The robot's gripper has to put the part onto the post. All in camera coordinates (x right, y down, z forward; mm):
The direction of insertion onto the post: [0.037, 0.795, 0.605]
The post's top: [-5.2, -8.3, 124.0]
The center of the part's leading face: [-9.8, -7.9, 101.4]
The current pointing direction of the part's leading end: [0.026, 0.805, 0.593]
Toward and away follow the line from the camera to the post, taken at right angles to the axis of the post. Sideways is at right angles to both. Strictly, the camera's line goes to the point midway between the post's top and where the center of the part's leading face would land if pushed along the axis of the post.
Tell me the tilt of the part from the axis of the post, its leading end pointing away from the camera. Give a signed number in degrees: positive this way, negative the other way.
-0.8
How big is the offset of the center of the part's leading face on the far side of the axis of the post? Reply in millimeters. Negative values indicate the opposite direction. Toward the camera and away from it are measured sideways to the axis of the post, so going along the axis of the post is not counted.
-17.8
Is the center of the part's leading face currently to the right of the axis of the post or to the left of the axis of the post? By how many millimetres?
5.9 mm left
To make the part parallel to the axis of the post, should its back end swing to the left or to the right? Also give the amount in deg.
0.7° left
